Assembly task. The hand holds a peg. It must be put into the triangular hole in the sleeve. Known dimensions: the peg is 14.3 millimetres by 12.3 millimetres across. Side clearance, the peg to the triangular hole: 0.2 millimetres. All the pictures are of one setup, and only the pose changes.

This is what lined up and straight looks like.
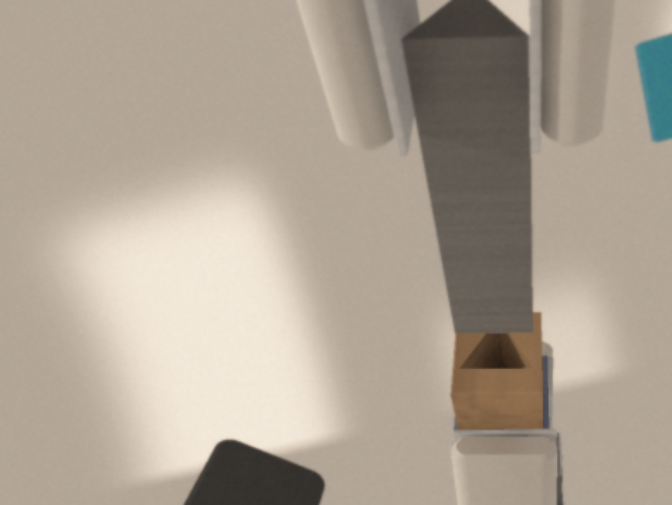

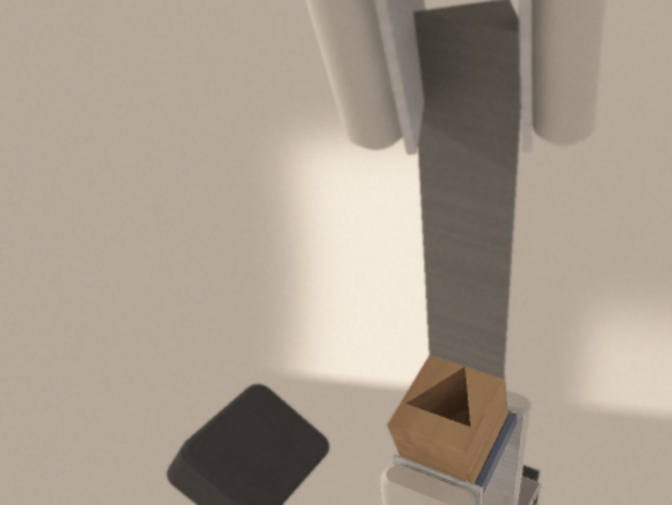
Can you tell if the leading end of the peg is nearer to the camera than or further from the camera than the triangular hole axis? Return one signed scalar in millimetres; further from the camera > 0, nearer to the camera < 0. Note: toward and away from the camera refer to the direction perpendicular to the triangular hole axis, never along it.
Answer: -6
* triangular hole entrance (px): (447, 398)

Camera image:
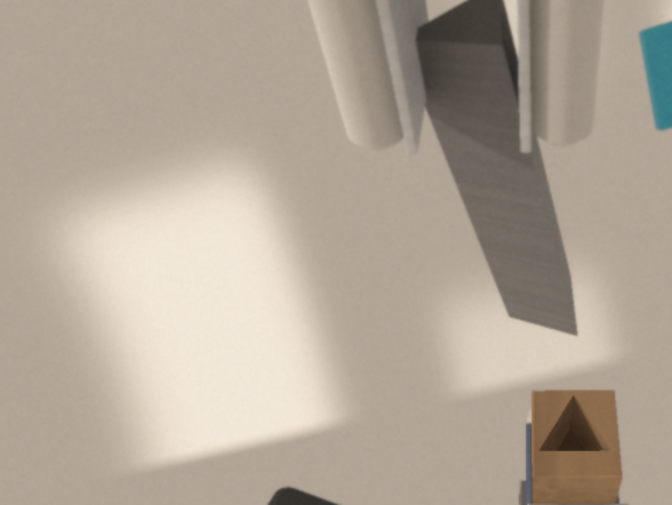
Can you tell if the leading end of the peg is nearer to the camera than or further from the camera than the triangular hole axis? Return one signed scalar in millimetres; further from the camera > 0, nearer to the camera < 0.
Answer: 12
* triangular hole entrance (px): (575, 431)

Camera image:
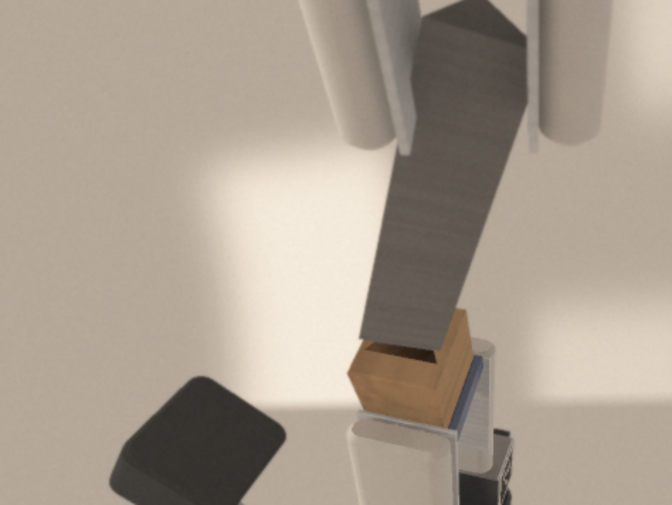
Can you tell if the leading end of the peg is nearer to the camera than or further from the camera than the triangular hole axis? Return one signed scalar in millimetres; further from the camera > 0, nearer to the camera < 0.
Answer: -5
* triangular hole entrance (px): (408, 339)

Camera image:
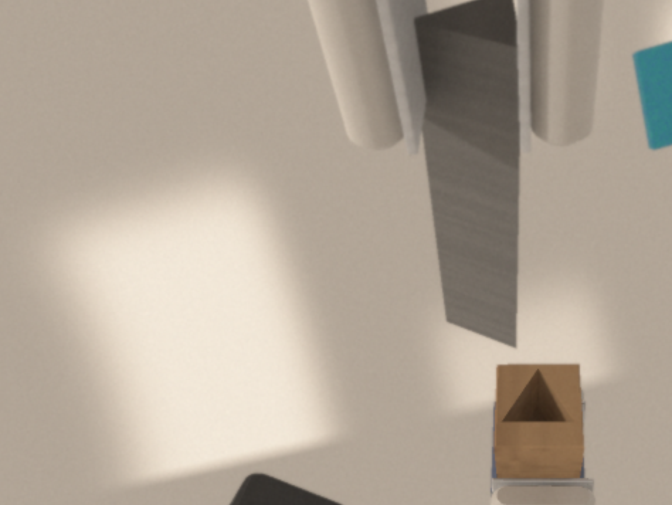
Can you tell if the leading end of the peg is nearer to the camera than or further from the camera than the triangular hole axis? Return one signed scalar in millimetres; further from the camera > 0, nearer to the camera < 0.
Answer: 6
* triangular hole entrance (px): (538, 403)

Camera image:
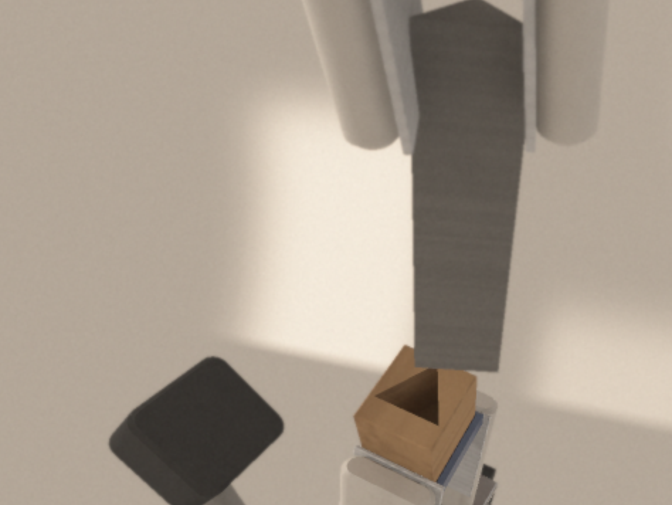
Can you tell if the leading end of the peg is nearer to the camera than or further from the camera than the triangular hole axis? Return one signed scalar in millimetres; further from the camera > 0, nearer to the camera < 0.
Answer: -5
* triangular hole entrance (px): (417, 394)

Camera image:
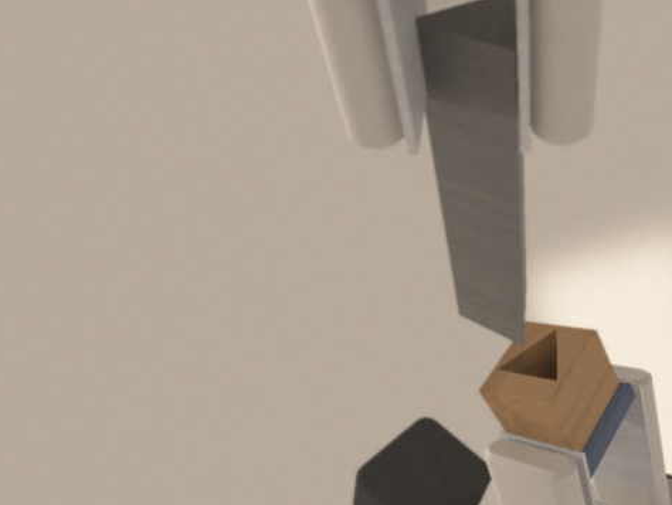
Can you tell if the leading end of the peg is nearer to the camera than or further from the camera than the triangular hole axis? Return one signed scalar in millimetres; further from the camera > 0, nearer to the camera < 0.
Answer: -1
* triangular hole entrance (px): (536, 359)
